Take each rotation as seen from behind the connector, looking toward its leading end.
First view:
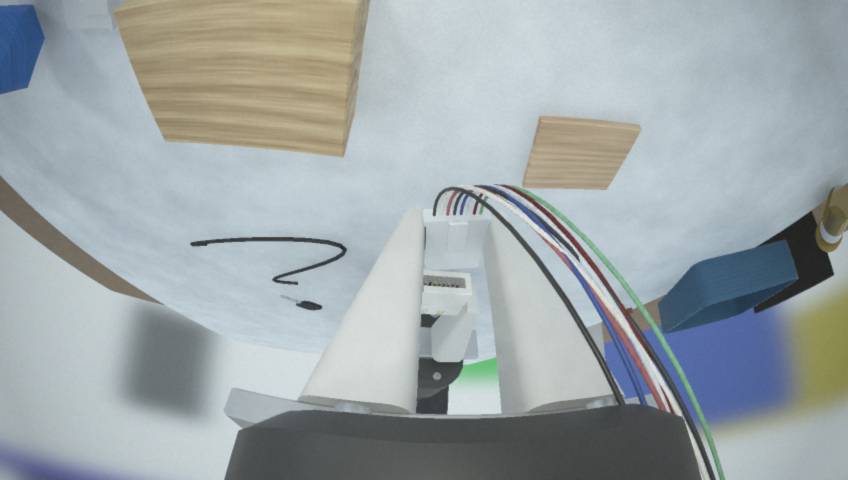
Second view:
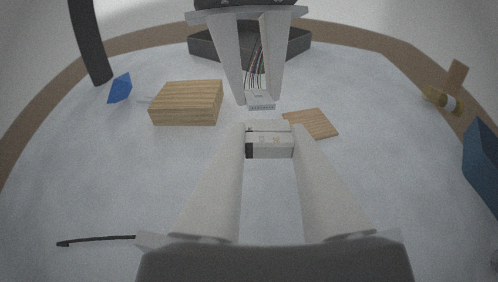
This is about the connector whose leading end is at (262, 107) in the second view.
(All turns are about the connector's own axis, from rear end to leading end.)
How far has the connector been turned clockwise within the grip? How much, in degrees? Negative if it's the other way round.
-5
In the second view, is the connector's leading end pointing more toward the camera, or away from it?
toward
